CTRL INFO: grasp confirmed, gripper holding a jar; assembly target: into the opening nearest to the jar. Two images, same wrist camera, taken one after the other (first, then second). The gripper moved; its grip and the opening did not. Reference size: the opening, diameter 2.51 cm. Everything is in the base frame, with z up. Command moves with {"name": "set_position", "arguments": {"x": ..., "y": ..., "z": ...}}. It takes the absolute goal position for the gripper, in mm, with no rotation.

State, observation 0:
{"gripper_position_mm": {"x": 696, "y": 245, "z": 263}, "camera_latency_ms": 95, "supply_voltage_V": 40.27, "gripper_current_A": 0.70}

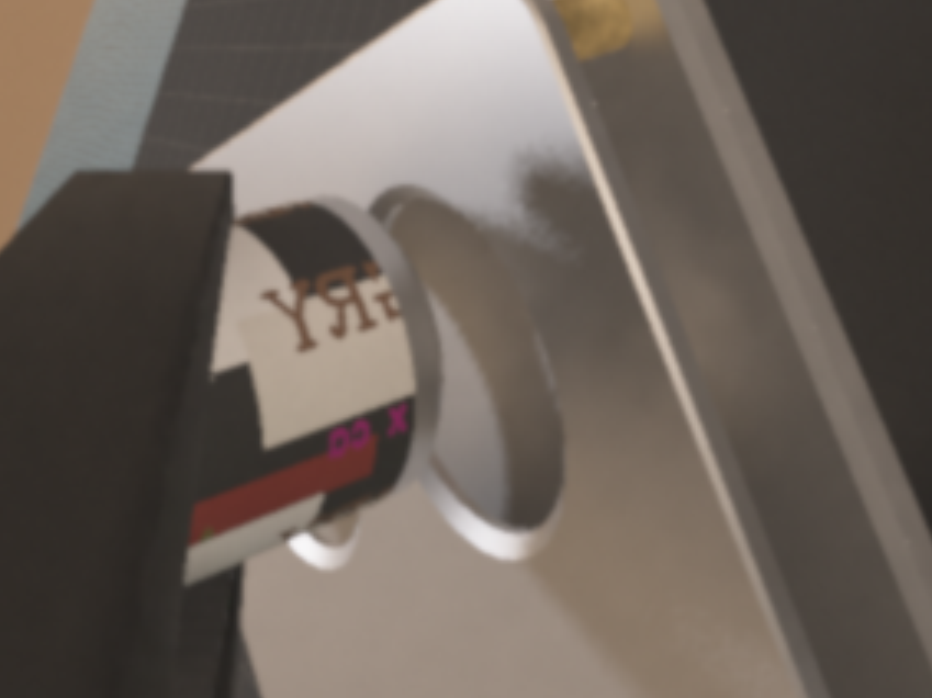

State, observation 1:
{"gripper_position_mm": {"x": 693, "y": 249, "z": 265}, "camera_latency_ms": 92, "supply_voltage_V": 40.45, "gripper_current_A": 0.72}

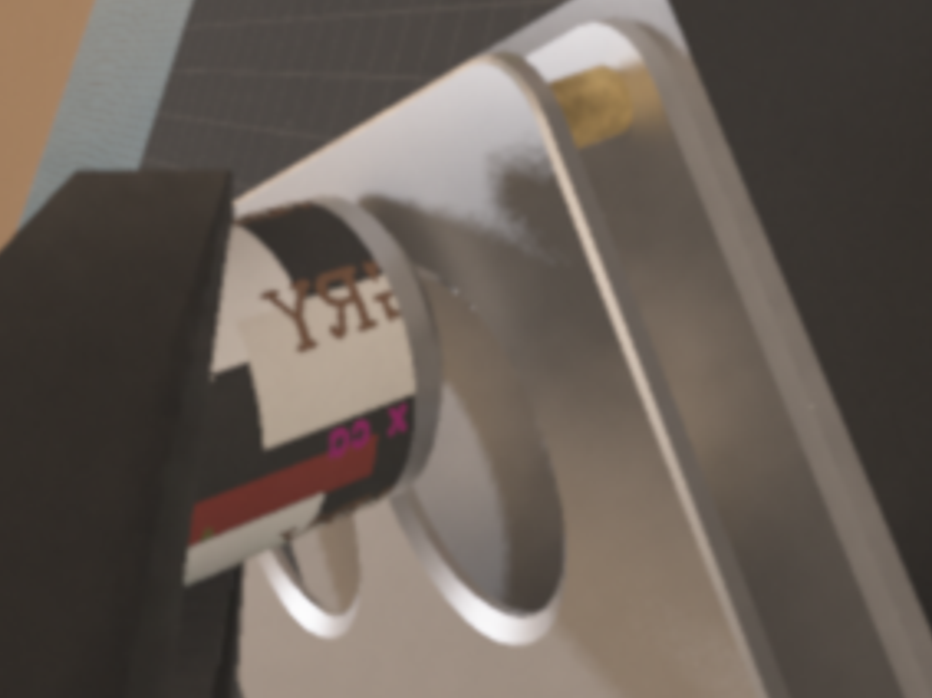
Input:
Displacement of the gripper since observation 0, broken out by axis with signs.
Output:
{"x": -3, "y": 4, "z": 2}

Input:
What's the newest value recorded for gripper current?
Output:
0.72 A
